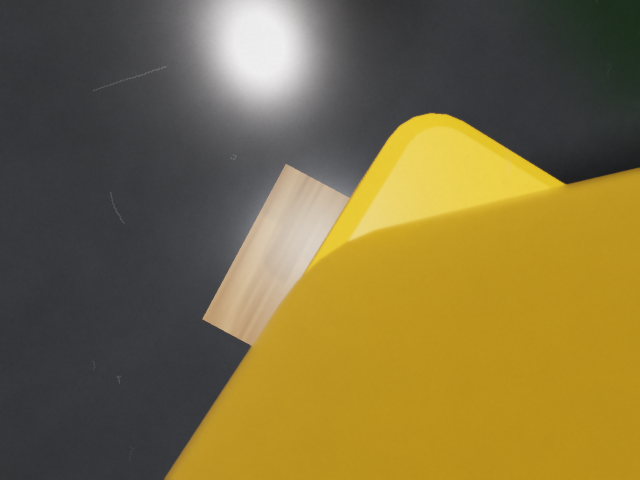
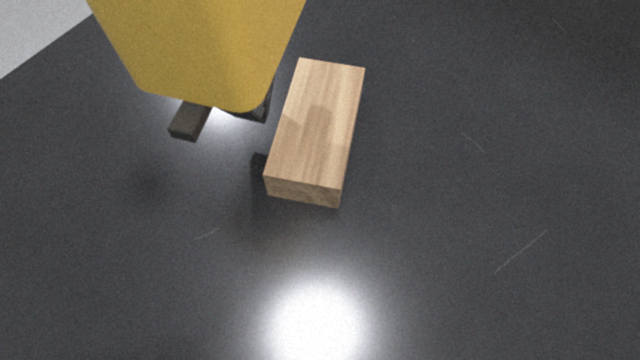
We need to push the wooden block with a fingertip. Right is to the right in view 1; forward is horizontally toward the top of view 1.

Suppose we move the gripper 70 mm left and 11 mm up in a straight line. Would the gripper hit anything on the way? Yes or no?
Yes
